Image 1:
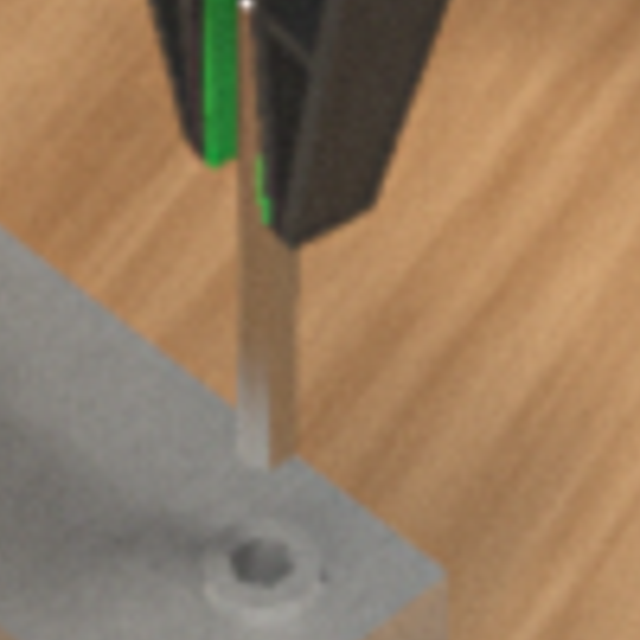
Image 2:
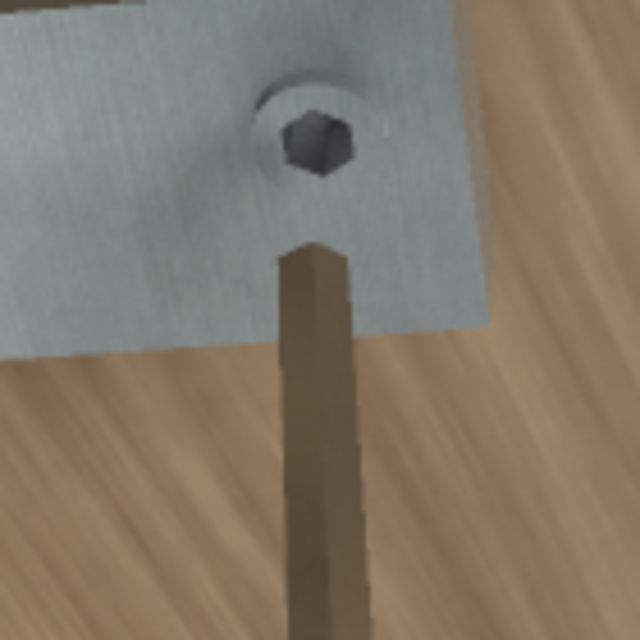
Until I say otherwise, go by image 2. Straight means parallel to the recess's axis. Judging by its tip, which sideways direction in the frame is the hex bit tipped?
Left

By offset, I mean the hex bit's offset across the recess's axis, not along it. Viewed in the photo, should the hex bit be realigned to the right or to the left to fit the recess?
Left

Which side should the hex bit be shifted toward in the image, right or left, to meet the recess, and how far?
Left, 1.1 mm

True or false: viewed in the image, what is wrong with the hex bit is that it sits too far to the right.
True

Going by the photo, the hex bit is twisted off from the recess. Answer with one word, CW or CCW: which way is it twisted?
CW

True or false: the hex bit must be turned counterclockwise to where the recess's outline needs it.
True

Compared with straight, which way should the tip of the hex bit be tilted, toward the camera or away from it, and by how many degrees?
Away from the camera, 3°
